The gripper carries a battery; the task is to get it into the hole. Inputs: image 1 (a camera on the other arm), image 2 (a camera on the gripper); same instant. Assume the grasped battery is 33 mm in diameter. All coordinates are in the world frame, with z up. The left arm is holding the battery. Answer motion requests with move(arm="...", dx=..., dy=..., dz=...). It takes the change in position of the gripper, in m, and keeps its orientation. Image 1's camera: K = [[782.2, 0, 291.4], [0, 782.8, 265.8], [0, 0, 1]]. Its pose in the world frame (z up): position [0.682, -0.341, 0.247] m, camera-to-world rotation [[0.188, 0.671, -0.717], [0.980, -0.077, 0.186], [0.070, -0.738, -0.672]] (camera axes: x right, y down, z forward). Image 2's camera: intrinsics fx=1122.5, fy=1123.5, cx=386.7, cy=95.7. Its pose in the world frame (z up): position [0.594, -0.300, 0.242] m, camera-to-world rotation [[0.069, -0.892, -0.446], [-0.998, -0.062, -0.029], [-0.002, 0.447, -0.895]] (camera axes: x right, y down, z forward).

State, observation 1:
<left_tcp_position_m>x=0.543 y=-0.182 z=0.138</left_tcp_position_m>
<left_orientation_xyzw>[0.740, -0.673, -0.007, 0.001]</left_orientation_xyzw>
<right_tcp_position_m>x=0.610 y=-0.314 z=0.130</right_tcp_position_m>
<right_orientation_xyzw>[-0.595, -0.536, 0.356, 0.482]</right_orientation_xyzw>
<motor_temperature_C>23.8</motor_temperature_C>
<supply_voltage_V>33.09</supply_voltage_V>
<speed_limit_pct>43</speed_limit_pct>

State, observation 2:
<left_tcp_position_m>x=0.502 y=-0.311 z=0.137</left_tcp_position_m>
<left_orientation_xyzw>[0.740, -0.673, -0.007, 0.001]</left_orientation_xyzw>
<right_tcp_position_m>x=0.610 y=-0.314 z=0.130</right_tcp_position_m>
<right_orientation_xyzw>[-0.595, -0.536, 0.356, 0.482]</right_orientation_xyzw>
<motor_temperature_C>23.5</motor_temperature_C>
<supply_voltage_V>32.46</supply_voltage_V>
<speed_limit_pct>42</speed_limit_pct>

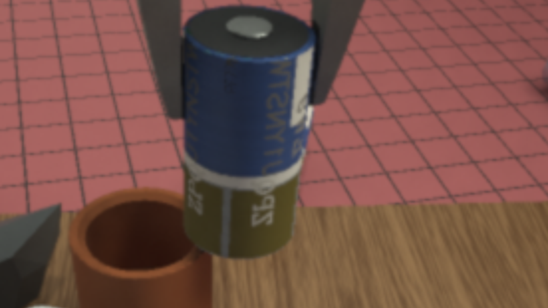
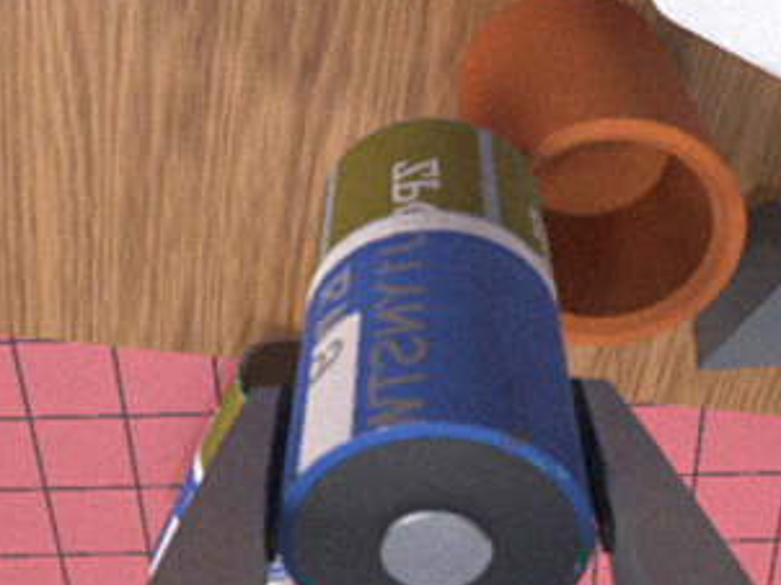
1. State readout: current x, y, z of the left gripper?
x=0.502 y=-0.311 z=0.137

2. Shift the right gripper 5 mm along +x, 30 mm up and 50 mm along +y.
move(arm="right", dx=0.005, dy=0.050, dz=0.030)
